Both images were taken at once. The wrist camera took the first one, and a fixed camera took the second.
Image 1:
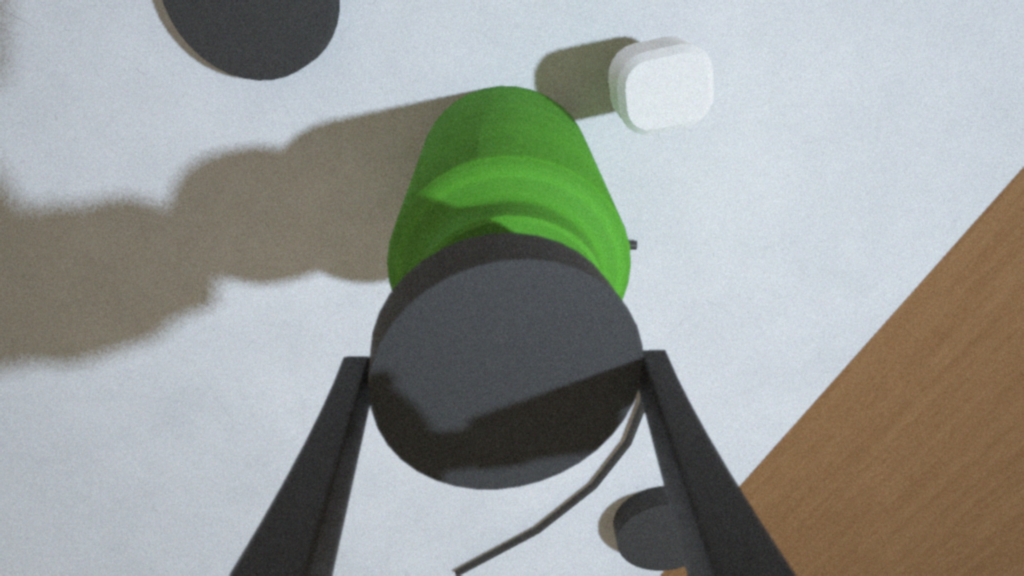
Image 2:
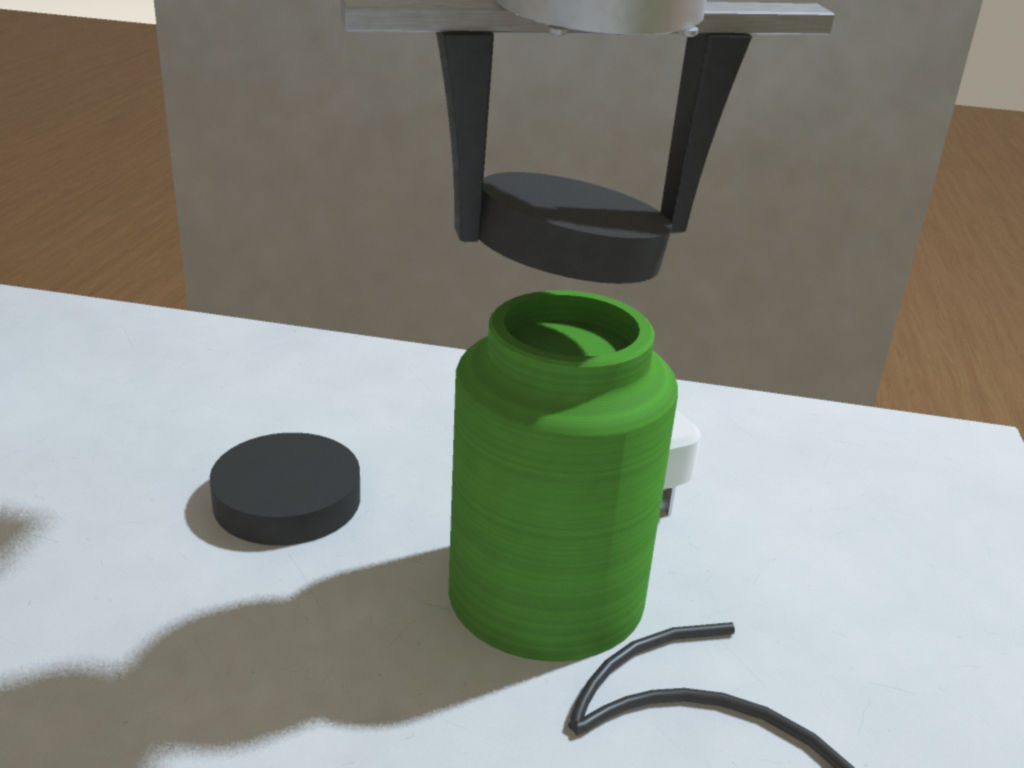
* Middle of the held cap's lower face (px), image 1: (500, 350)
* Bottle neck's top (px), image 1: (510, 307)
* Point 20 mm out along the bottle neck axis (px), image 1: (512, 351)
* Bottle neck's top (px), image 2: (571, 323)
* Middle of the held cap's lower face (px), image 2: (566, 246)
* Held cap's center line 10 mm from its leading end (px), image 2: (573, 214)
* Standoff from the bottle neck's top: 24 mm
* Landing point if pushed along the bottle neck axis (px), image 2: (559, 319)
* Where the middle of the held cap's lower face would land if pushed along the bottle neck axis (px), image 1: (499, 296)
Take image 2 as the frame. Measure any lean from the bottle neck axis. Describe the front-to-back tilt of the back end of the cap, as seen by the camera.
Leaning away from the camera
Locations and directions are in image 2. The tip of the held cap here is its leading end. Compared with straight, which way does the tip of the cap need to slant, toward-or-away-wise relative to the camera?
Away from the camera
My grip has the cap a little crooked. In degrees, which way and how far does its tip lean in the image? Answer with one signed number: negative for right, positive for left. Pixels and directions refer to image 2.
8°
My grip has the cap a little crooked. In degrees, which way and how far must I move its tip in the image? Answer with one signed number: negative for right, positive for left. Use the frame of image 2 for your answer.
-8°
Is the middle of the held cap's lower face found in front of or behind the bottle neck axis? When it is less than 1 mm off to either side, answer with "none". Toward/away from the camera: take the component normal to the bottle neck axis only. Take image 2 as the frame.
Behind
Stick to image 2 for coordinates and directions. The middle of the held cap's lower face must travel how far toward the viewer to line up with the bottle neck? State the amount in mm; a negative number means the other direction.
2
